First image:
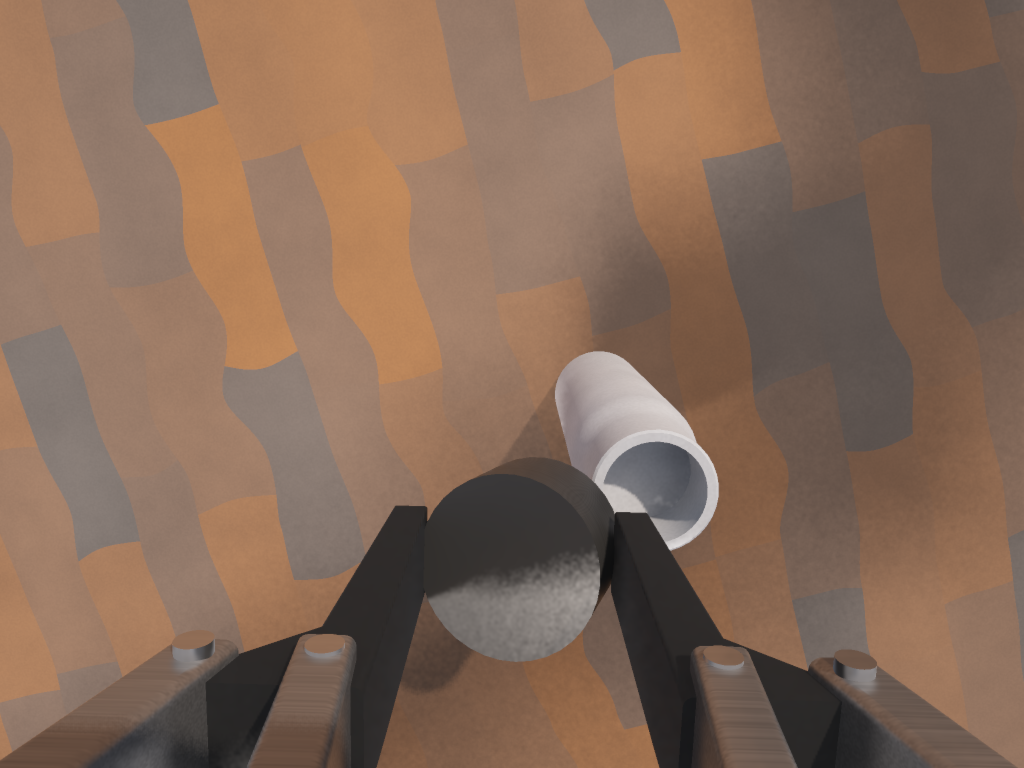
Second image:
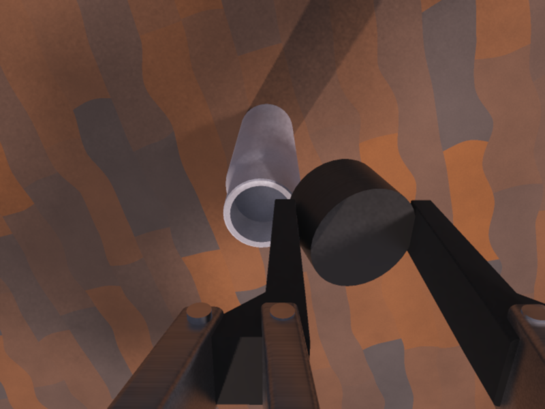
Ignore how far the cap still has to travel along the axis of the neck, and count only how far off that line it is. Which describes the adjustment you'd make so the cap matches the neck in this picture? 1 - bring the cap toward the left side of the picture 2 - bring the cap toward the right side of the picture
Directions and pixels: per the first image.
2
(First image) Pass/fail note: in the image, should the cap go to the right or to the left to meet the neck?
To the right
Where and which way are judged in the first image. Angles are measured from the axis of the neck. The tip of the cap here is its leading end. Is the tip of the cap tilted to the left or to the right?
The tip is tilted to the right.
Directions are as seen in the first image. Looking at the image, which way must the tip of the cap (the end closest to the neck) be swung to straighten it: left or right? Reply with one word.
left
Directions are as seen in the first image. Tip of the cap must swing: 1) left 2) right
1
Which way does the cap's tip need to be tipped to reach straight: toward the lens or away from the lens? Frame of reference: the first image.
Toward the lens, by 11°.
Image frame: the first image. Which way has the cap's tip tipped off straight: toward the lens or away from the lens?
Away from the lens, by 11°.
